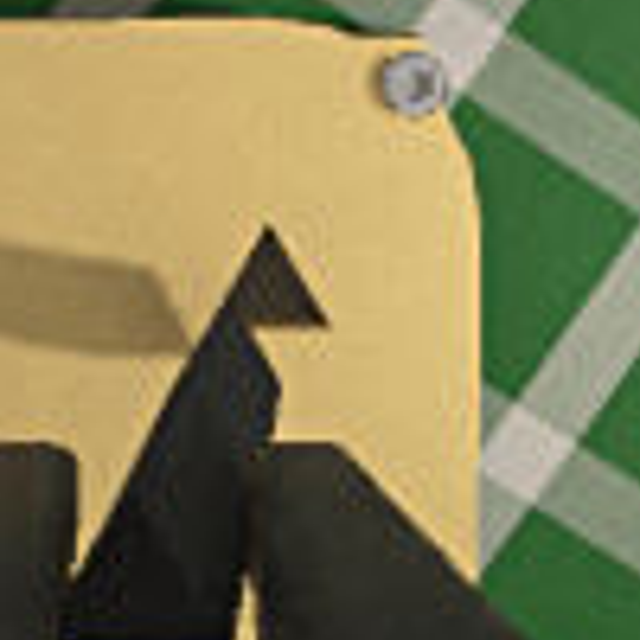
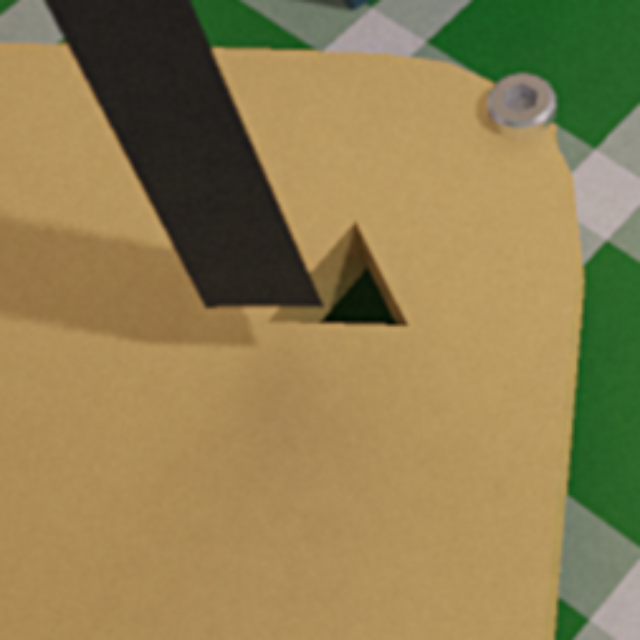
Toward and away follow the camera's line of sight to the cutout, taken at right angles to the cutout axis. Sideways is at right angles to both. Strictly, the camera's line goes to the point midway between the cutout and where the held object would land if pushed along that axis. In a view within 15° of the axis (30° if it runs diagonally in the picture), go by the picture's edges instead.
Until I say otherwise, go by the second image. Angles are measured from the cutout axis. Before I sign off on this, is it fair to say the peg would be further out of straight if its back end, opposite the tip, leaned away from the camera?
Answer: Yes
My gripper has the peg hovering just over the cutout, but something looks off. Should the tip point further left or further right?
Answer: Further left.
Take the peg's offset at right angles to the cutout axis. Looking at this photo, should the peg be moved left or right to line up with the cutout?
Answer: It should be moved right.
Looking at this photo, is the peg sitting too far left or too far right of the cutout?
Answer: It's sitting too far left.
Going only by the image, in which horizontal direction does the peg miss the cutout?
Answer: Leftward
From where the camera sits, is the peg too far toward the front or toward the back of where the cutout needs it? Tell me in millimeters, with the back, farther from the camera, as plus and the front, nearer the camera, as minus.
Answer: -1.8 mm
